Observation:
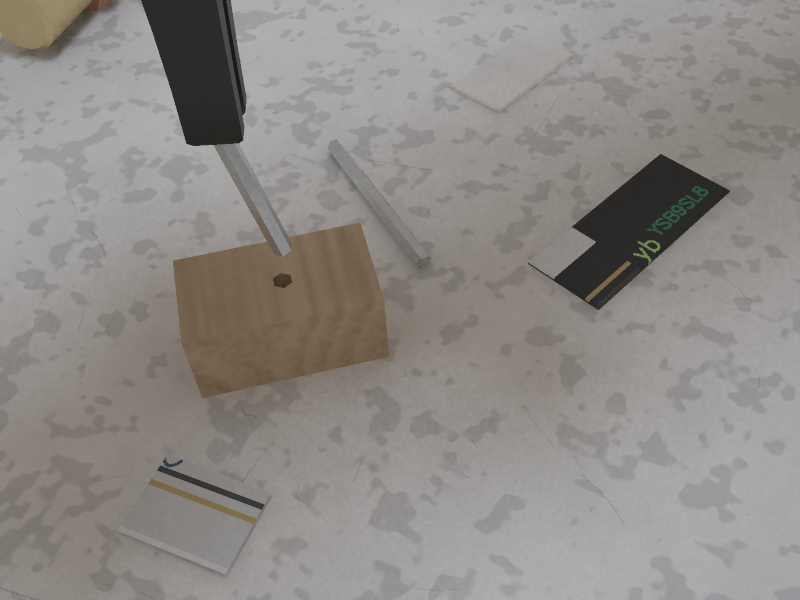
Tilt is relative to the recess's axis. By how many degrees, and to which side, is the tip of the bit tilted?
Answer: 13° to the right
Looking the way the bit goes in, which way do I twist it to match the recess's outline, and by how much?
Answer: Counterclockwise, 10°
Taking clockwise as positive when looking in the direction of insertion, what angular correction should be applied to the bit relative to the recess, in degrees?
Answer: -10°
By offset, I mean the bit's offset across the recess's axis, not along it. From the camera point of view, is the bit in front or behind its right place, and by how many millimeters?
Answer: In front, 3.7 mm
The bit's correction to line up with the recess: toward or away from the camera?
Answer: Away
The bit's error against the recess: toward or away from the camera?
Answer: Toward
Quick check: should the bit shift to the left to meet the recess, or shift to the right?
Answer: It should shift to the left.
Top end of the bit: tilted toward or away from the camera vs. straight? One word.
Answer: away
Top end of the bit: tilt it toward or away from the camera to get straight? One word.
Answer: toward
